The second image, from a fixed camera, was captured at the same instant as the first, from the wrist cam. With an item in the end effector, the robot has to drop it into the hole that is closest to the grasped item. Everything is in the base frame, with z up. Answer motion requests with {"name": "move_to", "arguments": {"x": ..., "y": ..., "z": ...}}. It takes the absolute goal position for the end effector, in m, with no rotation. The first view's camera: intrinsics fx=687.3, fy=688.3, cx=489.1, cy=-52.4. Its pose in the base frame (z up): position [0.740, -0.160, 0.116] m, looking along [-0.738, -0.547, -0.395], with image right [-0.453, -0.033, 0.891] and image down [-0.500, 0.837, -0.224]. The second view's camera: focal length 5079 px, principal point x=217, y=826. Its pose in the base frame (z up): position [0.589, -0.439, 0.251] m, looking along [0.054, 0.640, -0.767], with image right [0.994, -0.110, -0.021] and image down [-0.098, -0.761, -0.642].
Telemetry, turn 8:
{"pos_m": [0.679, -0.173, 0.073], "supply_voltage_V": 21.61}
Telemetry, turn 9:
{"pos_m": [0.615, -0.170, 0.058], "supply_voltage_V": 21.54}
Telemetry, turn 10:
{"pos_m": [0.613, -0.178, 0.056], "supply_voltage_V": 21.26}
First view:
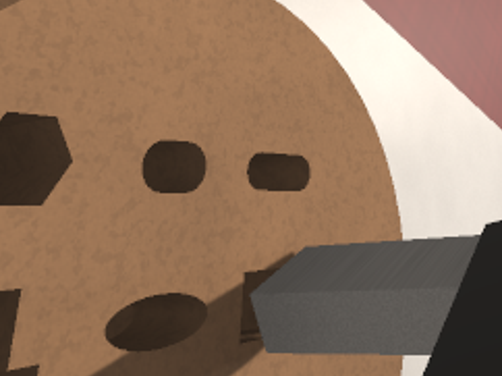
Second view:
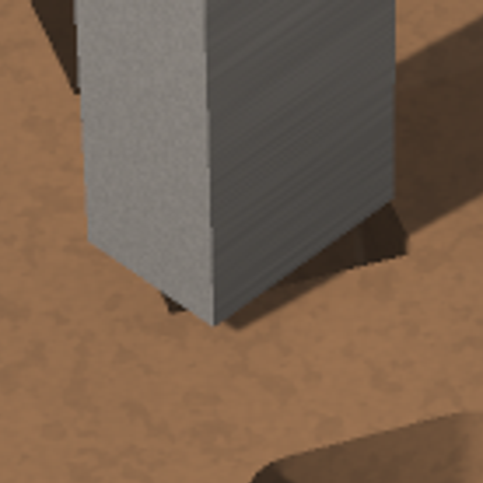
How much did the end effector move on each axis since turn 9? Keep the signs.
[-0.002, -0.008, -0.002]

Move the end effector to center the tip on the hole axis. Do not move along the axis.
{"name": "move_to", "arguments": {"x": 0.615, "y": -0.177, "z": 0.056}}
